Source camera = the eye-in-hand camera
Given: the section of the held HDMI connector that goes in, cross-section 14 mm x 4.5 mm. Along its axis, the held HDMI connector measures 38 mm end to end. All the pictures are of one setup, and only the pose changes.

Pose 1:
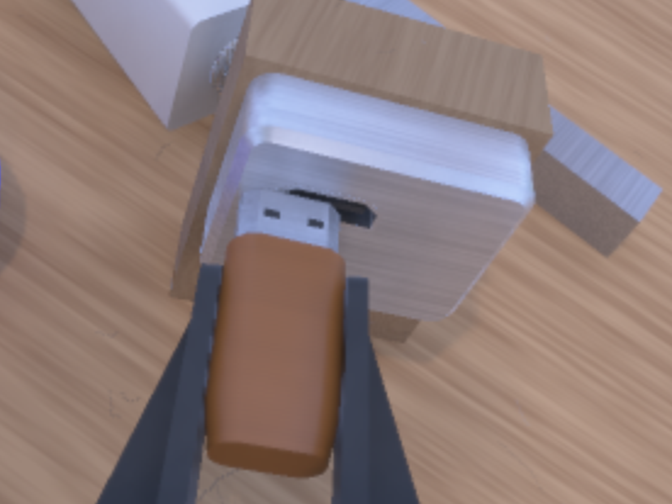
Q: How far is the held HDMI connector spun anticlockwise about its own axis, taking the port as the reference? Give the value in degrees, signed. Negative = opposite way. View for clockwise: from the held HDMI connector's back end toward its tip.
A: -1
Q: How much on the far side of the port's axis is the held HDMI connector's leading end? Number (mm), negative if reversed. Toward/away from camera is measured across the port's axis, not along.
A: -0.3
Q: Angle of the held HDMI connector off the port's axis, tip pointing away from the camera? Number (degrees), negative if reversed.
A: 0
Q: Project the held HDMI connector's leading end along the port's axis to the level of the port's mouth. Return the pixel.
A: [291, 203]
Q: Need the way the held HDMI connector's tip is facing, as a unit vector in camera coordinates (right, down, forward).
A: [0.03, -0.77, 0.64]

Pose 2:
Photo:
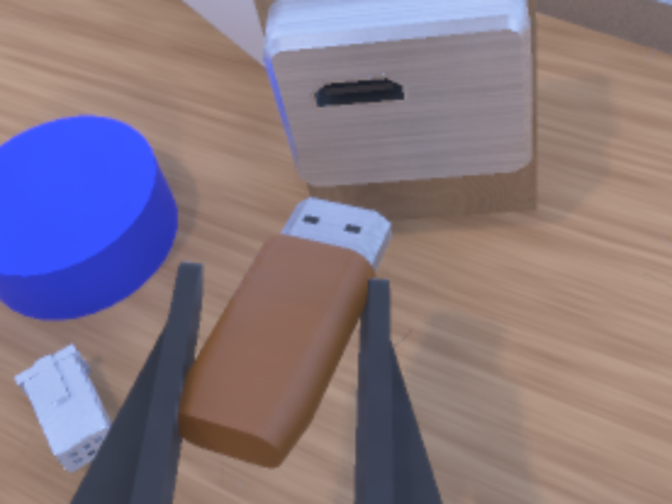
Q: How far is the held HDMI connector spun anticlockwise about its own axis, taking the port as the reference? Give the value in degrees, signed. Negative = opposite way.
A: -3
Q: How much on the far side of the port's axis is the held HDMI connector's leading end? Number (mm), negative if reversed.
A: -4.2
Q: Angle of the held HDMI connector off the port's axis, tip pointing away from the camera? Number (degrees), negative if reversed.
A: 4
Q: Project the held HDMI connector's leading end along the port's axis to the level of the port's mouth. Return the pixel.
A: [350, 72]
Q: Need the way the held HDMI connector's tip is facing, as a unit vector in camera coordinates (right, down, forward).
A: [0.35, -0.67, 0.65]

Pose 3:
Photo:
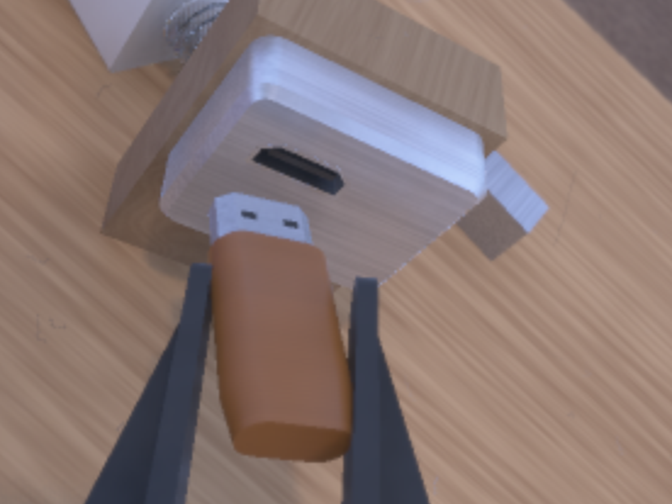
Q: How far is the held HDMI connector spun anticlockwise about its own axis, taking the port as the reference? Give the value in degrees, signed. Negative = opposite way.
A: 6
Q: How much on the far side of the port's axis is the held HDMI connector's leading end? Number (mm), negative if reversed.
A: -2.6
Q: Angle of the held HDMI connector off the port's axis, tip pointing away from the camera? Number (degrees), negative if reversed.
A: 8
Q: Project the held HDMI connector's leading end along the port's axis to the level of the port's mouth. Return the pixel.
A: [267, 154]
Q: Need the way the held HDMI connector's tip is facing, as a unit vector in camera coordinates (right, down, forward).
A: [-0.17, -0.68, 0.71]

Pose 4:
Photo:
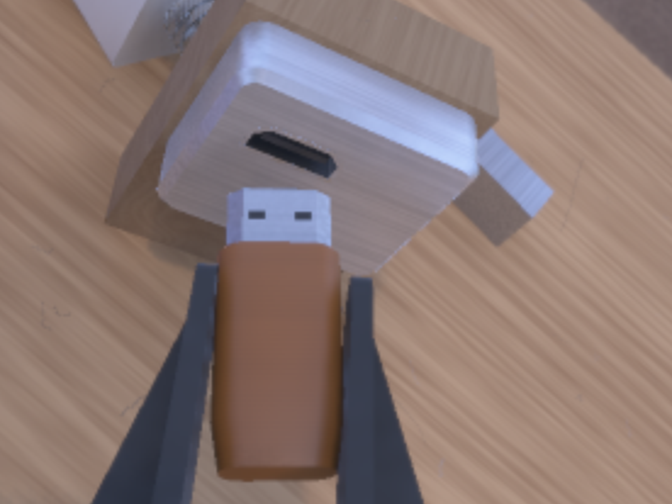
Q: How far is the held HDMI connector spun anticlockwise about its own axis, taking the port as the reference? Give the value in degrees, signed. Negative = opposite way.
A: 24
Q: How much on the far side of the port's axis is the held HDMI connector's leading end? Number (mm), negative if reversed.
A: -6.3
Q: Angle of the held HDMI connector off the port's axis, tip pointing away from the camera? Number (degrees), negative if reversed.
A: -9
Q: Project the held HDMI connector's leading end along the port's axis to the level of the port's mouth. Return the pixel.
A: [286, 123]
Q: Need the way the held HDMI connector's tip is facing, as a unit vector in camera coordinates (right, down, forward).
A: [-0.04, -0.86, 0.50]
